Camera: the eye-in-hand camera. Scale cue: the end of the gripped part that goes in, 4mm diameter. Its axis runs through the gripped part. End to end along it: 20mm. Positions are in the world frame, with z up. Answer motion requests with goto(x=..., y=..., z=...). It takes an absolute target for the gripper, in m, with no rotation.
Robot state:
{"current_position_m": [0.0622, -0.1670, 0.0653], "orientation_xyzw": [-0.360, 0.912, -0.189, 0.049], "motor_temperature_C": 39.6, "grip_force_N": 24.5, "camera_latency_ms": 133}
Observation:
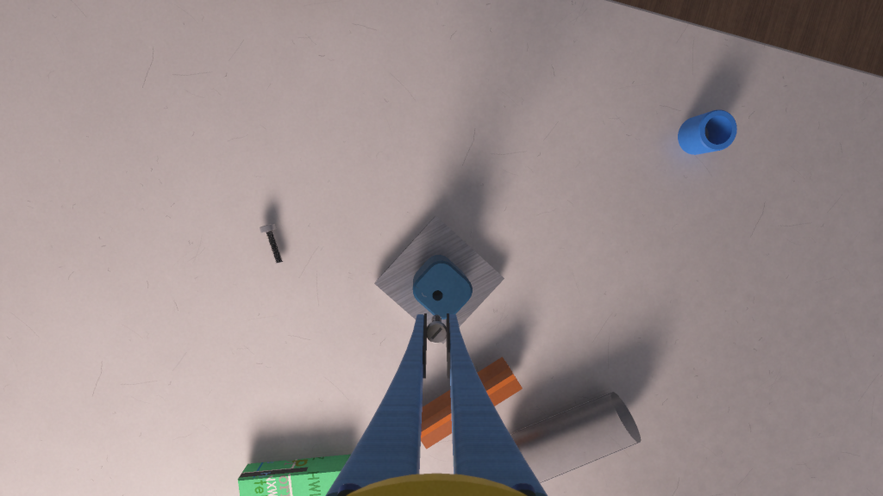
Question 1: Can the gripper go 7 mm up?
goto(x=0.0622, y=-0.1670, z=0.0723)
